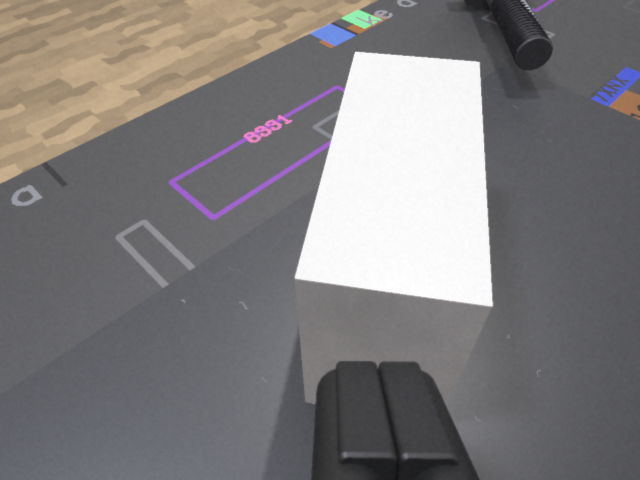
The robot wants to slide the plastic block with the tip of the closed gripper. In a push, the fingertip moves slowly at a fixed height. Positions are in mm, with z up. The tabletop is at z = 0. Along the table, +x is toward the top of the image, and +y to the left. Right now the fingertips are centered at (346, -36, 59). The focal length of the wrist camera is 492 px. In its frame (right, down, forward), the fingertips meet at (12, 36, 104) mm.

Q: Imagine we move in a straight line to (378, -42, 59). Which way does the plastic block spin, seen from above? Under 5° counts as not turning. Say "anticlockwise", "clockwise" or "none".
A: none

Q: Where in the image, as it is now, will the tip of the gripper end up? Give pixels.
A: (390, 284)

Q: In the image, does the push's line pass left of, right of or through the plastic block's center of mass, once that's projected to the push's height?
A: Through it
